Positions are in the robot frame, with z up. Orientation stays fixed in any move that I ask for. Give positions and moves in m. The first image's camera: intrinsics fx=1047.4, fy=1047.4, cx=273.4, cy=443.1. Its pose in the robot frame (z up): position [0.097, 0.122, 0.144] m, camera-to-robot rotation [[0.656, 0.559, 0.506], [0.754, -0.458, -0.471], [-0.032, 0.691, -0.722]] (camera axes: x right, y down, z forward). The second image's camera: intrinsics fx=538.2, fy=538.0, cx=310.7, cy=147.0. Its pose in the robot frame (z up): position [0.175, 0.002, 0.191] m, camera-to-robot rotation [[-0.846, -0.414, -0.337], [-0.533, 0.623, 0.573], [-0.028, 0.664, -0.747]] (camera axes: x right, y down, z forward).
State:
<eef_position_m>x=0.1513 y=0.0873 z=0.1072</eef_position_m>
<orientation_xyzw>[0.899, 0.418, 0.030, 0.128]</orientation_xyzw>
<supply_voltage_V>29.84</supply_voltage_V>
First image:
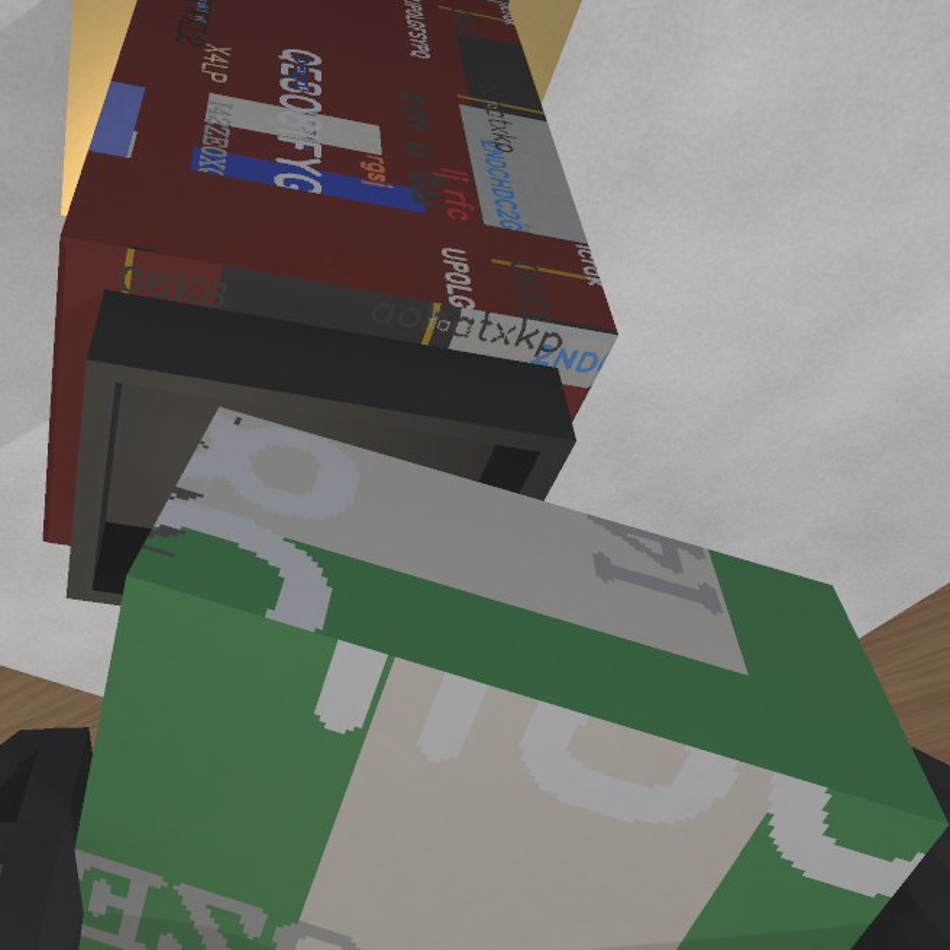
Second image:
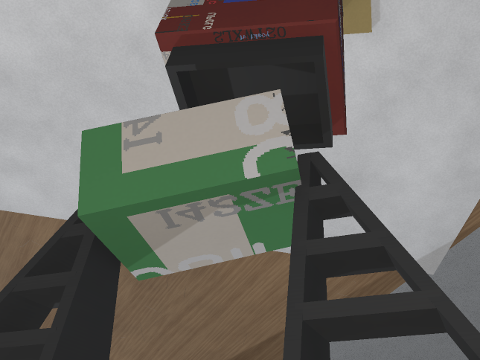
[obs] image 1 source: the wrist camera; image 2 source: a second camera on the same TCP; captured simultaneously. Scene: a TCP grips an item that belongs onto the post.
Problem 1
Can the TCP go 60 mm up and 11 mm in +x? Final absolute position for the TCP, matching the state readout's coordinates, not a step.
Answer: x=0.1623 y=0.0873 z=0.1672

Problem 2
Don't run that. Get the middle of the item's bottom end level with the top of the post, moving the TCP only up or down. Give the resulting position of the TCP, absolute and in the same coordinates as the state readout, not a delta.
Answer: x=0.1513 y=0.0873 z=0.0936
